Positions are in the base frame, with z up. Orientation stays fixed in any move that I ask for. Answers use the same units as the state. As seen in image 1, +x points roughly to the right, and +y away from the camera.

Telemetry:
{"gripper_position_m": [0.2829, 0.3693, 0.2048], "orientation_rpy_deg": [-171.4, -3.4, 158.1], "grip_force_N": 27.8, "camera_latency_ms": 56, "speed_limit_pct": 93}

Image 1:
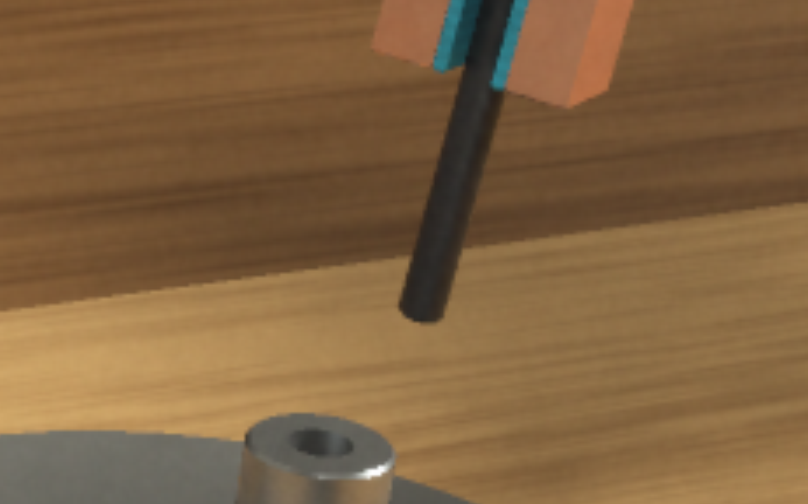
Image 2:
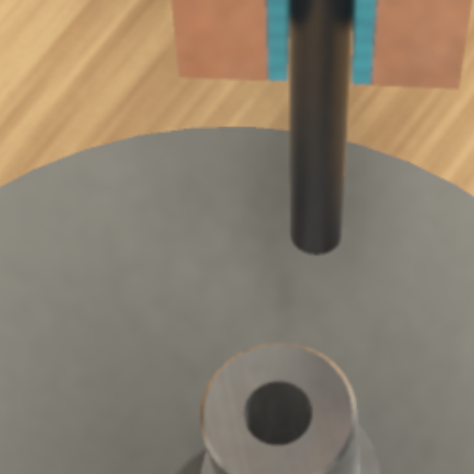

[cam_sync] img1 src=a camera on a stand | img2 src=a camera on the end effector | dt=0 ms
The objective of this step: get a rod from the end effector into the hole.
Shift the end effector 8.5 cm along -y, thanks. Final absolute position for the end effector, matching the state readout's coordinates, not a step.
[0.2829, 0.2843, 0.2048]

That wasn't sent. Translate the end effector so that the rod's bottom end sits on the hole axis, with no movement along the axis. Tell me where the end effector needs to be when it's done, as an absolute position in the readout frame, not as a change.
[0.2753, 0.3598, 0.2048]
